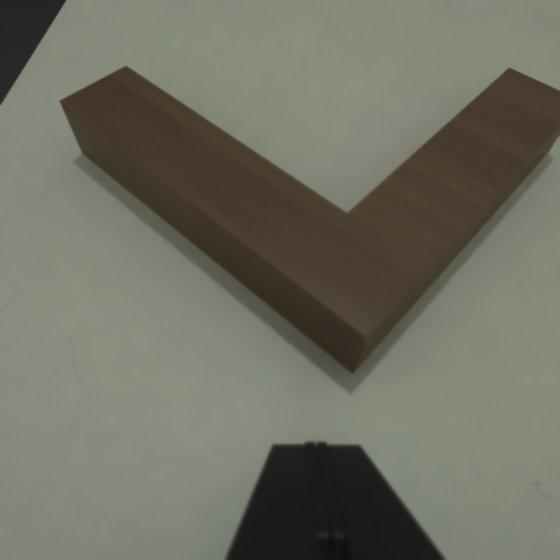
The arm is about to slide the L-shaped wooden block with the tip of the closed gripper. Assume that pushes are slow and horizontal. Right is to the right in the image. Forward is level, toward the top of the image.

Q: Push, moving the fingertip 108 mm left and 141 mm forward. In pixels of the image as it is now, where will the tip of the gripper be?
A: (20, 74)

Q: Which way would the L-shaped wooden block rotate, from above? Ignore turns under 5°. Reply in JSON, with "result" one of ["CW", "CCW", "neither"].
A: {"result": "neither"}

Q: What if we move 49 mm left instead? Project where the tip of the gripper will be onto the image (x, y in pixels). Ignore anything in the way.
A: (99, 457)

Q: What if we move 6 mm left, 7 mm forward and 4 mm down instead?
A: (288, 434)

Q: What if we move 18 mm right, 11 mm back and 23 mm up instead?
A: (429, 497)

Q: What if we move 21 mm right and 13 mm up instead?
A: (423, 445)

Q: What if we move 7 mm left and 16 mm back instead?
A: (286, 541)
